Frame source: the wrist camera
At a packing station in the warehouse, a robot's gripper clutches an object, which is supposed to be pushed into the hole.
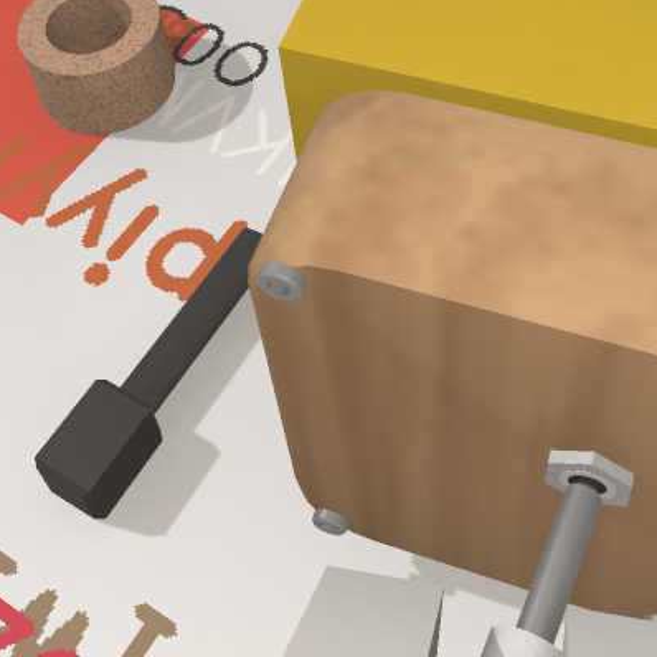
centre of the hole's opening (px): (587, 484)
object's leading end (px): (586, 489)
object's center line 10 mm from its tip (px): (556, 574)
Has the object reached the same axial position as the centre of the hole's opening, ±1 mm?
yes
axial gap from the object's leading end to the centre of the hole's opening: 0.3 mm
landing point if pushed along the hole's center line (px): (586, 486)
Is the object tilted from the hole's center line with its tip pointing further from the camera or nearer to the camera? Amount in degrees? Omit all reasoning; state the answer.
further, 3 degrees
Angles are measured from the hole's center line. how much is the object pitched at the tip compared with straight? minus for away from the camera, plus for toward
-3°
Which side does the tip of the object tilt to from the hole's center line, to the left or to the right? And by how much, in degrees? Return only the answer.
right, 6 degrees
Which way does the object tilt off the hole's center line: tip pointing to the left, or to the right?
right
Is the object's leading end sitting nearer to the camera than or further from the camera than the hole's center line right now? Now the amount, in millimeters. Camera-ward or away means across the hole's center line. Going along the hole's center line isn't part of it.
further, 0.6 mm
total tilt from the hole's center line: 7 degrees
